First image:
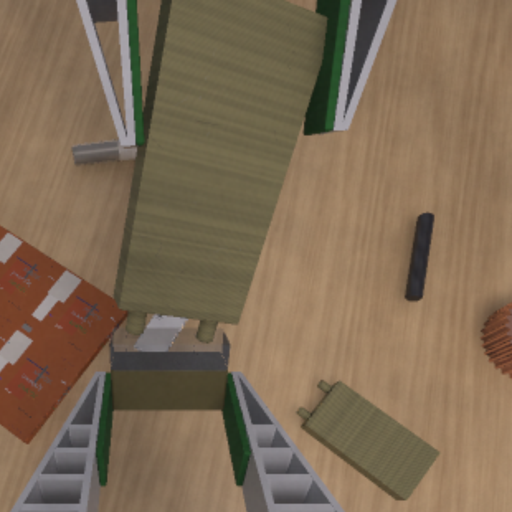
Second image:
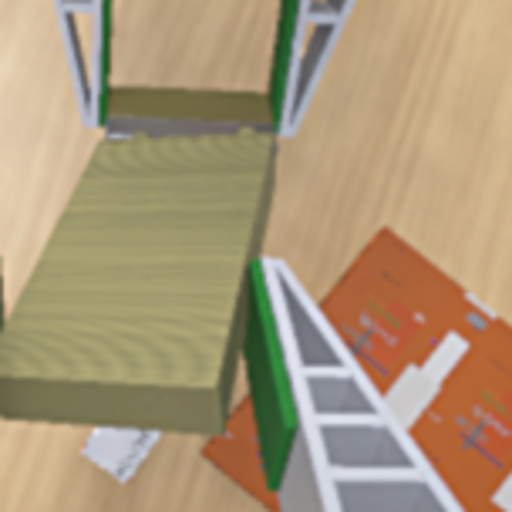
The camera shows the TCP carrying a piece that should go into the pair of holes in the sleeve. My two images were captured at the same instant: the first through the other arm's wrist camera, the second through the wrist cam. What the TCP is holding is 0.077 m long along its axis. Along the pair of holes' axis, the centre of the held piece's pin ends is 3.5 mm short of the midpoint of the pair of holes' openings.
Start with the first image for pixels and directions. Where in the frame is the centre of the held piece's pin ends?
[169, 336]
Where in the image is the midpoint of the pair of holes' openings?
[169, 335]
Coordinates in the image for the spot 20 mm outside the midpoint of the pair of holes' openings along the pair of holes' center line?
[170, 273]
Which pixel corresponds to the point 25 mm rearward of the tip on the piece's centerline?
[190, 251]
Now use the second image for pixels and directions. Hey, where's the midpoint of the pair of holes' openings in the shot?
[187, 170]
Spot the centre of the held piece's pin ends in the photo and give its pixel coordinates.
[193, 139]
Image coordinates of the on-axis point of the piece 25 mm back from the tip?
[170, 205]
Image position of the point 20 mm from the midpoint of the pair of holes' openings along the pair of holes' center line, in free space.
[188, 223]
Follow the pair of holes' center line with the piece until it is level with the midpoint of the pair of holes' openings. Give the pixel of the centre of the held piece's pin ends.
[193, 131]
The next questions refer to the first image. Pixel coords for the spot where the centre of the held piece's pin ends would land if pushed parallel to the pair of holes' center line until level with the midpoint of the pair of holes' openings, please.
[169, 347]
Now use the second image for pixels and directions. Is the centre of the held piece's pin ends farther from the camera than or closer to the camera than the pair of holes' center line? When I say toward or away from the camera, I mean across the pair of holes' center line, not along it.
Closer
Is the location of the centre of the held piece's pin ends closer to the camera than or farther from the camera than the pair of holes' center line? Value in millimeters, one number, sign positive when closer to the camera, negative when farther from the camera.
10
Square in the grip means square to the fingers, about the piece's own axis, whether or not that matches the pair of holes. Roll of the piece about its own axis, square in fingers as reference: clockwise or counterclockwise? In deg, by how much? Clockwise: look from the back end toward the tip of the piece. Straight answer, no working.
13° counterclockwise
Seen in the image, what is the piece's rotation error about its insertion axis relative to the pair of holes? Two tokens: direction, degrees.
anticlockwise 13
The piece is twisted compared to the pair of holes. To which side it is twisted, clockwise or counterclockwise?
Counterclockwise
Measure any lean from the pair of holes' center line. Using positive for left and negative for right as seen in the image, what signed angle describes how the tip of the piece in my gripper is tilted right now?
-11°
